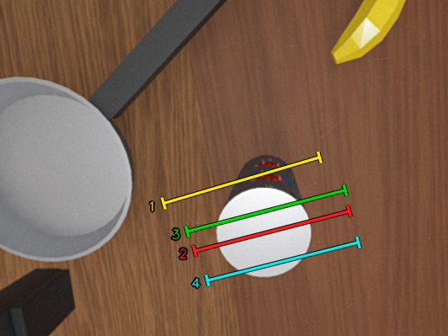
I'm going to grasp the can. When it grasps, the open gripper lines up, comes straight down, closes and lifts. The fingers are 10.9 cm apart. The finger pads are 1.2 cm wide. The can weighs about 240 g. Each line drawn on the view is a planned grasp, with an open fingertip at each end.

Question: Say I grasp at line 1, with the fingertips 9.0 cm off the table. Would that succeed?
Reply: No.
